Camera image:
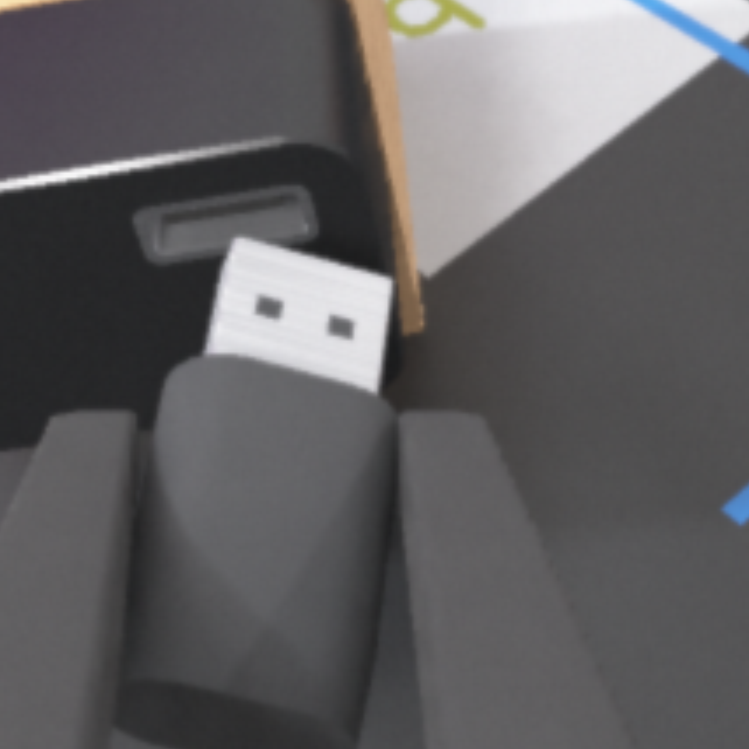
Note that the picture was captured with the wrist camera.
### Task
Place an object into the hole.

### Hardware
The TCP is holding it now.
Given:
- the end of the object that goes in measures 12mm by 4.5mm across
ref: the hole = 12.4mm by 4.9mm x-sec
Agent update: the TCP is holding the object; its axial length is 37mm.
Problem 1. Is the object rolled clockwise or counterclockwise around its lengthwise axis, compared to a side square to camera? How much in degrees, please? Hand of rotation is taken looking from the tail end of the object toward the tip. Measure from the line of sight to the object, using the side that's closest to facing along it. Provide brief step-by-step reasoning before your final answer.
Across its tip, its midline runs from (228, 252) to (385, 295)
Square to the camera, that would run from (226, 259) to (388, 287)
So it's rolled about 9° clockwise
So: 9° clockwise

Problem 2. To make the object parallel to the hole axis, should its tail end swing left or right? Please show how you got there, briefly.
Tip at (307, 273)
30 mm back along its center line: (245, 635)
If it were straight, that would be at (329, 630)
The difference has a component of 84.2 px left
At about 15.7 px/mm, that's 84.2 / 15.7 = 5.4 mm
Its tail end leans asin(5.4 / 30) = 10° that way, so its tip points right
So: Right

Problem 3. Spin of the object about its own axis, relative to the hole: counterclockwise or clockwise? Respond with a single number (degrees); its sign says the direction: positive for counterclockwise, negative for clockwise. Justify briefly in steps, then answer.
Across its tip, its midline runs from (228, 252) to (385, 295)
Matched to the hole, that would run from (228, 274) to (388, 272)
So it's rolled about 25° clockwise
So: -25

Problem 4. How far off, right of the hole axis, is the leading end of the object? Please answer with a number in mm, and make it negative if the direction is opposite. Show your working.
Tip at (307, 273), hole at (226, 225)
Gap along the axis ≈ 11.6 mm
Pushed straight in, it lands at (300, 159)
Its miss has a component of 77.0 px right
Scale that way ≈ 12.76 px/mm
Offset = 77.0 / 12.76 = 6.0 mm
So: 6.0

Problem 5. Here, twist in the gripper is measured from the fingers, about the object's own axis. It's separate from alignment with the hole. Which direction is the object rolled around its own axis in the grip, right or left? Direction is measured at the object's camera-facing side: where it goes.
Right

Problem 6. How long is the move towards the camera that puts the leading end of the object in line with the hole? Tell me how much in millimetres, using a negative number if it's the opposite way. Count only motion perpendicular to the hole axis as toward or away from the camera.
-7.0

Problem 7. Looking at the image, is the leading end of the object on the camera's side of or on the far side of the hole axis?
Camera's side

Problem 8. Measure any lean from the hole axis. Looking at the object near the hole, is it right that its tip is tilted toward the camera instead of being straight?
Yes
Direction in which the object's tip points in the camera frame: [0.15, -0.79, 0.59]
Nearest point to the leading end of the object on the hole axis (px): (229, 338)
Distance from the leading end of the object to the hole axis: 9.3 mm
